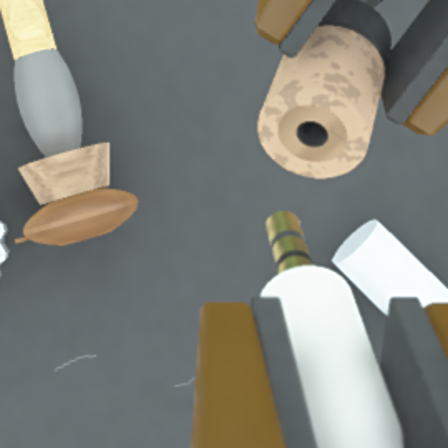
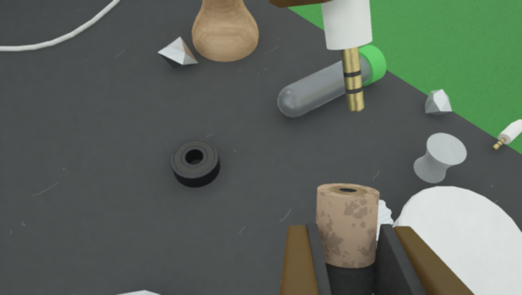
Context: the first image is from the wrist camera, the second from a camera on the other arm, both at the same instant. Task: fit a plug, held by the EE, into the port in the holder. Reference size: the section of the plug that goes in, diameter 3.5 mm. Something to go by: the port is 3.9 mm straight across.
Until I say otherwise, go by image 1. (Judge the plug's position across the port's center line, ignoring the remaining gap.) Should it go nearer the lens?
No
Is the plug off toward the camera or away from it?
toward
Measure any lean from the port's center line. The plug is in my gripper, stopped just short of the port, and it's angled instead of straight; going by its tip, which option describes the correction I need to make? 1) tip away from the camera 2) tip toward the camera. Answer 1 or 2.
2
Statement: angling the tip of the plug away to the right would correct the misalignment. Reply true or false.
true
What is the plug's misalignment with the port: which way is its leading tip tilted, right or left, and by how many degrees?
Left, 18.0 degrees
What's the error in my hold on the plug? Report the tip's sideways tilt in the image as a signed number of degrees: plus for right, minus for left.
-18.0°
